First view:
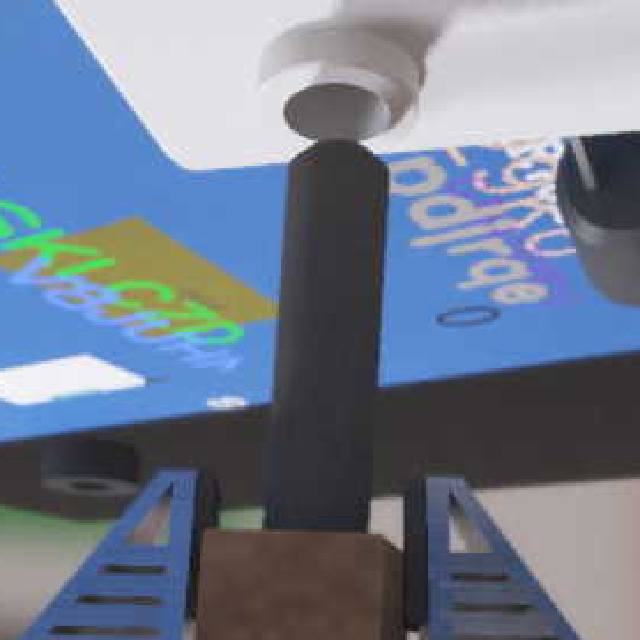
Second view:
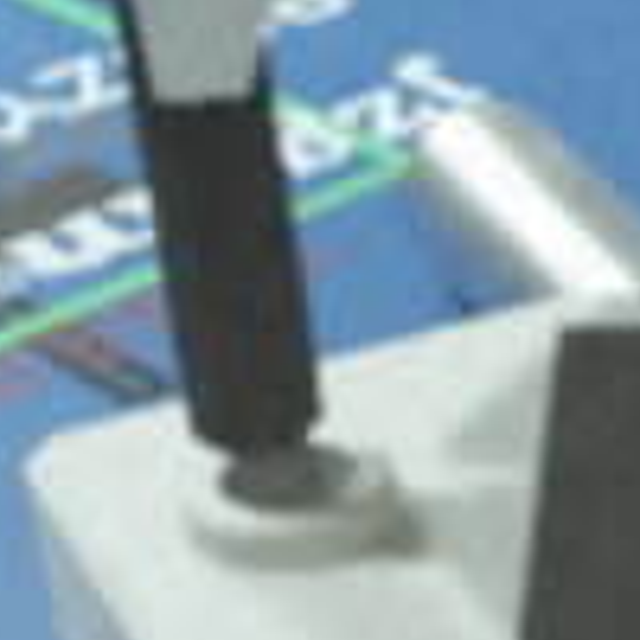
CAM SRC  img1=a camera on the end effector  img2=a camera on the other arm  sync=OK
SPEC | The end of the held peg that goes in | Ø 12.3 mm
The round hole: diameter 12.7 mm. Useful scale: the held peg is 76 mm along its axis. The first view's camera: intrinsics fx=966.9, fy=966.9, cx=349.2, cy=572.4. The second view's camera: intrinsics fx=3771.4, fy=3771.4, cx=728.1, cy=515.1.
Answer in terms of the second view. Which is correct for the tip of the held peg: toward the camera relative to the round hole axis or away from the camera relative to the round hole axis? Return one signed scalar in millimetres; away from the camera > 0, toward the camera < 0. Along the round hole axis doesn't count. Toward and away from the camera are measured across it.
-0.6
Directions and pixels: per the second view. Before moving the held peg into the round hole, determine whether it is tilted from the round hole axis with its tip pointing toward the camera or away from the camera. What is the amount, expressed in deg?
Toward, 2 deg
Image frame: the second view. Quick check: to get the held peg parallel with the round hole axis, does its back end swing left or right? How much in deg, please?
Right, 1 deg
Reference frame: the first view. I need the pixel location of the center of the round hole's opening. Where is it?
[336, 115]
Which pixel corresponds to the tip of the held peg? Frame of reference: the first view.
[340, 157]
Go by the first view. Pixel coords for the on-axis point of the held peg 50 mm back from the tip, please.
[313, 572]
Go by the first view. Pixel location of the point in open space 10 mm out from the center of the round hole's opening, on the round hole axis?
[334, 196]
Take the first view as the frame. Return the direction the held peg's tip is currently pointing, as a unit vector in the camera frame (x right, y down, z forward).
[0.06, -0.99, 0.10]
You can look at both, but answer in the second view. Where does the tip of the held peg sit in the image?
[260, 439]
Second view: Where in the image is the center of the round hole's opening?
[285, 474]
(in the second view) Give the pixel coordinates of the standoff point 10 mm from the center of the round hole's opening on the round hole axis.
[270, 376]
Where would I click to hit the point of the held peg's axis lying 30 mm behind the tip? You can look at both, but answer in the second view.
[207, 126]
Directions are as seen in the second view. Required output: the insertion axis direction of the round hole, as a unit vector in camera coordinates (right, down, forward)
[0.07, 0.86, 0.51]
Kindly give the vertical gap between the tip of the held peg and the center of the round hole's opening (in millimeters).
4.3 mm
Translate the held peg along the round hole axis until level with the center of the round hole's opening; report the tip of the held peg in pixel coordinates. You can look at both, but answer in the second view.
[266, 480]
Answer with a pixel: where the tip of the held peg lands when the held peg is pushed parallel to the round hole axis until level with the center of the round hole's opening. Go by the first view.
[340, 124]
